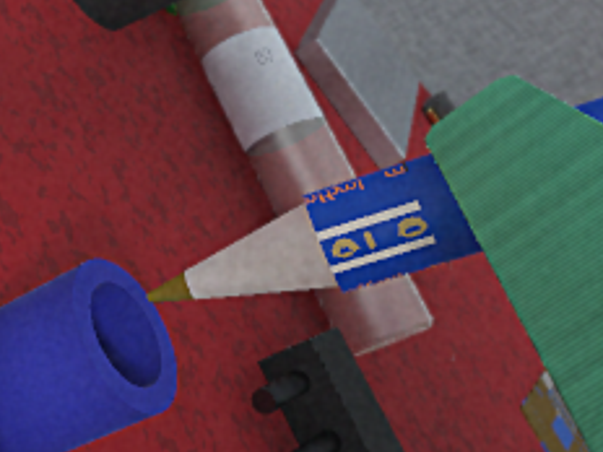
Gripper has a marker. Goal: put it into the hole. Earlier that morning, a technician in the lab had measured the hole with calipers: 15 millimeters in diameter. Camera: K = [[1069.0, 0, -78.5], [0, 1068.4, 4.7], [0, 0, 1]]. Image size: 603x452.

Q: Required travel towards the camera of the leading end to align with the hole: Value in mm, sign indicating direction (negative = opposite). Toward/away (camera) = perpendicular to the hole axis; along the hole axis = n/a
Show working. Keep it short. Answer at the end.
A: Leading end at [148, 298], hole at [126, 333]
Gap along the axis ≈ 3.9 mm
Pushed straight in, it lands at [126, 308]
Its miss has a component of 11.5 px farther from the camera
Scale that way ≈ 3.63 px/mm
Offset = 11.5 / 3.63 = 3.2 mm
Answer: 3.2
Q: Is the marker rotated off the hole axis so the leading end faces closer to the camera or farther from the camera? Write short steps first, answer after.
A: If it were straight, the marker would be seen about 61° from end-on
It's seen about 77° from end-on
Its tail end leans 77 - 61 = 16° farther from the camera, so its leading end points closer to the camera
Answer: Closer
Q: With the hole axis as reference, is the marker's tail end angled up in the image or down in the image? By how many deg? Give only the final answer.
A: 8 degrees down
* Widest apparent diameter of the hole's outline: 115 px
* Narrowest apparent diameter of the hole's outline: 55 px
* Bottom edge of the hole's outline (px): [152, 385]
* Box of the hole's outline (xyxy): [90, 281, 161, 387]
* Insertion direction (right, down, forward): [-0.68, 0.53, 0.51]
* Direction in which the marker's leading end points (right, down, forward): [-0.87, 0.38, 0.31]
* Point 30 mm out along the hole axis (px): [315, 244]
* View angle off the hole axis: 59 degrees
